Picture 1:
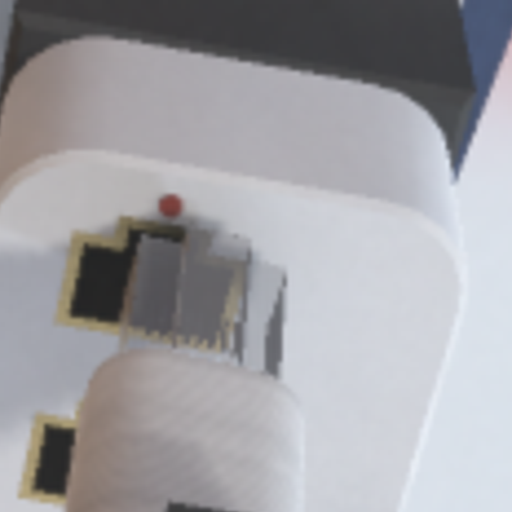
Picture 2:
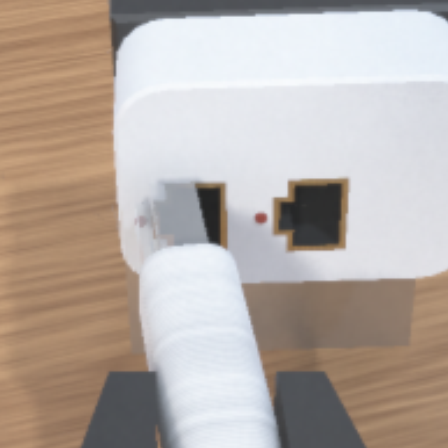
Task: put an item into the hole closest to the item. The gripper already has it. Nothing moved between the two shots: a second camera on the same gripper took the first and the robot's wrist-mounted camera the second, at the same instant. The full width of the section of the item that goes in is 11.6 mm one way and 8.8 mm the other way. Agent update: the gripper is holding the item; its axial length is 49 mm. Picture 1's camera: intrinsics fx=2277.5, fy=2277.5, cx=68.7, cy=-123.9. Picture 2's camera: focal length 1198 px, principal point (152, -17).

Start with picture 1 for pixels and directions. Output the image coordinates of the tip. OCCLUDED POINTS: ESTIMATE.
(205, 279)
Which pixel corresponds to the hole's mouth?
(150, 292)
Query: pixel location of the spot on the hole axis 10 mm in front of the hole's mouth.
(147, 370)
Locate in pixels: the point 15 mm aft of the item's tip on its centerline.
(191, 418)
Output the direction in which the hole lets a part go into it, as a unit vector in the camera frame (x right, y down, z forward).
[0.06, -0.43, 0.90]
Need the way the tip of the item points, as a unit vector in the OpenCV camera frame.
[0.12, -0.53, 0.84]
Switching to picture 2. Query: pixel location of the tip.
(171, 211)
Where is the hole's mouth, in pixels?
(196, 218)
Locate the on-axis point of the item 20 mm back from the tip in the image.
(191, 310)
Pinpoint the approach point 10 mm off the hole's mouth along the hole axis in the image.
(199, 264)
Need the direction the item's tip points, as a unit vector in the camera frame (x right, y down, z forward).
[-0.13, -0.52, 0.84]
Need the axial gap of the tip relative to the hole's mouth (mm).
2.4
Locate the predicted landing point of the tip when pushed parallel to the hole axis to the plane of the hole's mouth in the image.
(171, 201)
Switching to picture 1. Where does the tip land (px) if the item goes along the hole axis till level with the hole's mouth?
(205, 262)
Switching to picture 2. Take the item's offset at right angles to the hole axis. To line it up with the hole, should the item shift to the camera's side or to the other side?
the other side
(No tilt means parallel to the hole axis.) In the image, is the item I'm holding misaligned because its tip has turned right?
No
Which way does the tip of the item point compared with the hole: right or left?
Left
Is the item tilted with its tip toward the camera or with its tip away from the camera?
It's tilted 2° with its tip toward the camera.
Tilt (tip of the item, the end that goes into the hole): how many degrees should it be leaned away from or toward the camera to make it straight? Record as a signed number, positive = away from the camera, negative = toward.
2°
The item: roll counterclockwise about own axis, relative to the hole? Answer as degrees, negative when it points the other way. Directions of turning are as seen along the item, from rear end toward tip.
-2
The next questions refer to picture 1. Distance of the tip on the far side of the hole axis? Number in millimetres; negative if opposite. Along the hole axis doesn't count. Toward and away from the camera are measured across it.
-3.2
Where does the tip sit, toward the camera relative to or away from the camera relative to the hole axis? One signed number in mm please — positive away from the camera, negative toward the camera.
-3.2
